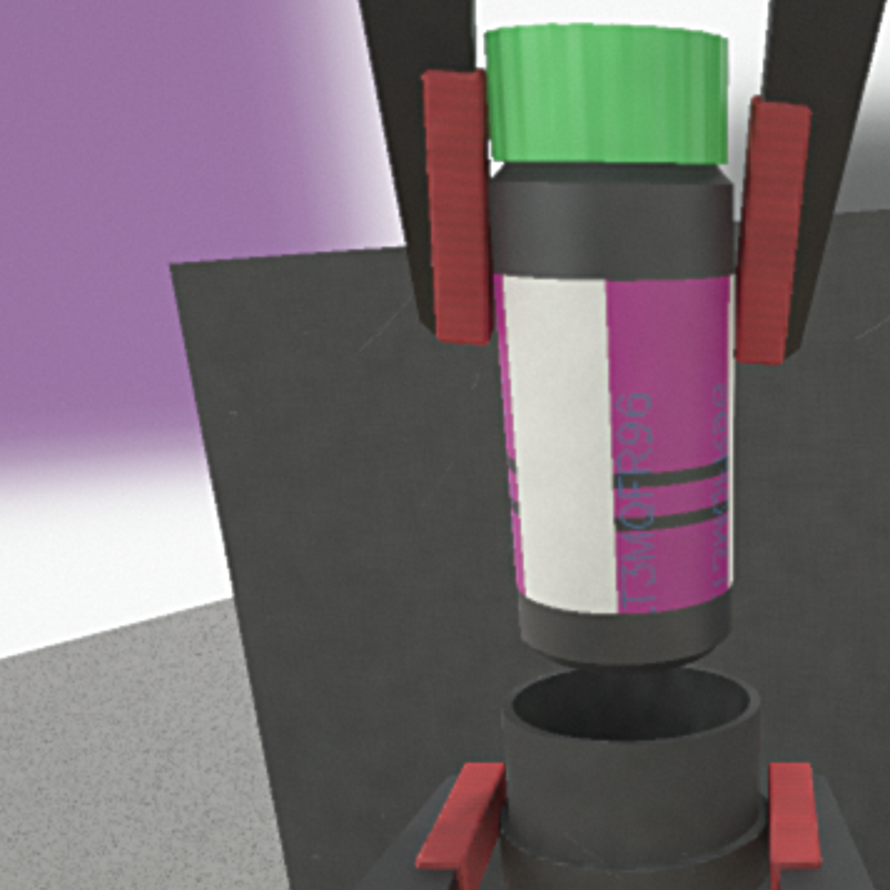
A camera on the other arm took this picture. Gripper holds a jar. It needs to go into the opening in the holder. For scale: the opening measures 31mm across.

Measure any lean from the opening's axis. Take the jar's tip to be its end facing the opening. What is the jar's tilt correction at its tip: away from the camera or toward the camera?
The tip needs 4.2° toward the camera.

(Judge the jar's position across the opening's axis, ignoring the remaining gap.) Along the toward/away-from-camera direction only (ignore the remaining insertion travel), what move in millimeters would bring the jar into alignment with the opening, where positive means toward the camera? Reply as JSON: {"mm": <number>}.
{"mm": 2.3}
